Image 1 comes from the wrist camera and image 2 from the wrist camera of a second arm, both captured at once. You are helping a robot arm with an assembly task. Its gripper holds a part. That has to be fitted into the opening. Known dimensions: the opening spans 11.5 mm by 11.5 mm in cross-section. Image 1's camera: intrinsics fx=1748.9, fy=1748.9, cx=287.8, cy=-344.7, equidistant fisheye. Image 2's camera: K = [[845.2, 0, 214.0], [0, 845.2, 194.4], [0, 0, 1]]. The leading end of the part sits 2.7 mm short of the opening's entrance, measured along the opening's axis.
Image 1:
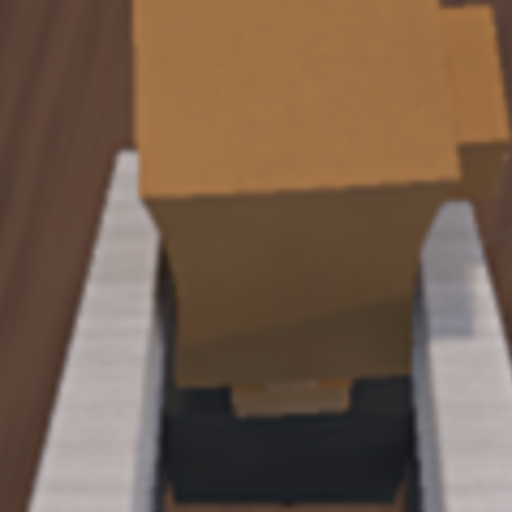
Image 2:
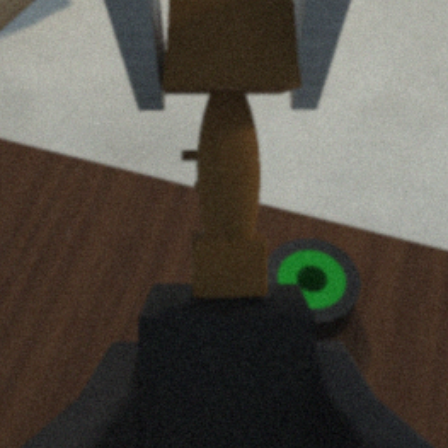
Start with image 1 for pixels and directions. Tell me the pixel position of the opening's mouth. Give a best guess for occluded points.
[284, 294]
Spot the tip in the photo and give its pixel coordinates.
[287, 362]
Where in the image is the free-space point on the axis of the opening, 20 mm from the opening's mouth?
[283, 218]
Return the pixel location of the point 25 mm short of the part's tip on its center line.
[287, 273]
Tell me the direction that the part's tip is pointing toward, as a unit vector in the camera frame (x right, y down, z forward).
[0.00, 0.65, 0.76]
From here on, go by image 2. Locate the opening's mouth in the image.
[226, 297]
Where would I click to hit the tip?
[228, 290]
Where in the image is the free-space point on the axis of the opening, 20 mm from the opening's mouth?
[225, 172]
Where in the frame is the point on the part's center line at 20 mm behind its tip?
[227, 157]
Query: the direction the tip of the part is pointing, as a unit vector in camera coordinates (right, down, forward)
[0.01, 1.00, 0.08]
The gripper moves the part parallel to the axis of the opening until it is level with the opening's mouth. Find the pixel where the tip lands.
[228, 308]
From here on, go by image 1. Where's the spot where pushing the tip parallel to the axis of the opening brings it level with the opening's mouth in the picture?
[287, 370]
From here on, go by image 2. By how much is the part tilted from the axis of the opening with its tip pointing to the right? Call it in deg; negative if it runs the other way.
0
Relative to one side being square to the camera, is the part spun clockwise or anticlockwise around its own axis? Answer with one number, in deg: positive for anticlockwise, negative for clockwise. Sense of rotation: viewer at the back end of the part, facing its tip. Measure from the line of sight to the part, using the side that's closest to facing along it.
4
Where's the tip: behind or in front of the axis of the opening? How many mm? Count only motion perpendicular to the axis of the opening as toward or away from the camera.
8 mm in front
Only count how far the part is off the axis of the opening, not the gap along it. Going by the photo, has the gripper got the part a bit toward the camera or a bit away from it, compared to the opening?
A bit toward the camera, 8 mm.
